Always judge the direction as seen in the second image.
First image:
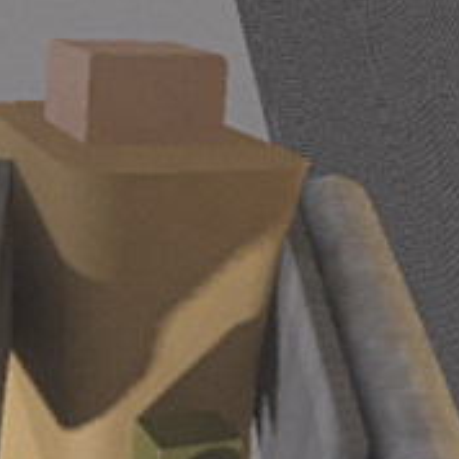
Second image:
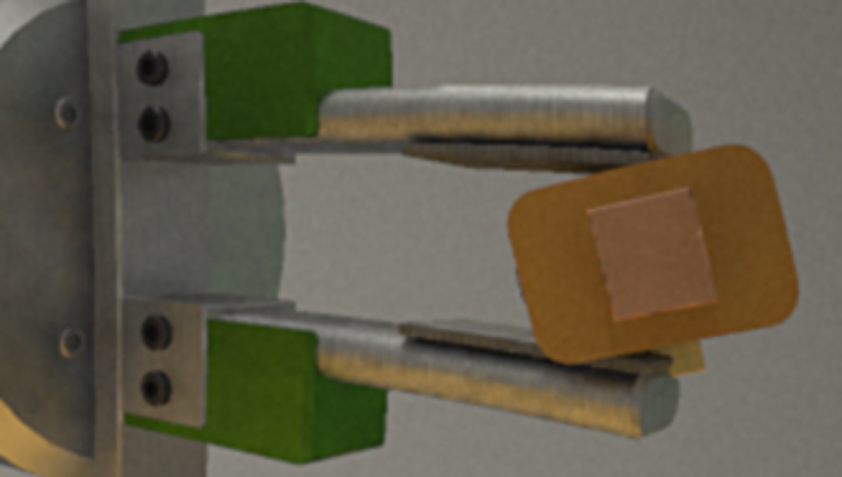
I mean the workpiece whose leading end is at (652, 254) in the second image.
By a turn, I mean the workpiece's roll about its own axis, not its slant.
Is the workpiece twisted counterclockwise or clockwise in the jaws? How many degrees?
18° counterclockwise
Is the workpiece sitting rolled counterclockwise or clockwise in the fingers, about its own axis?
Counterclockwise
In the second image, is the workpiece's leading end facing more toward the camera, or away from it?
Toward
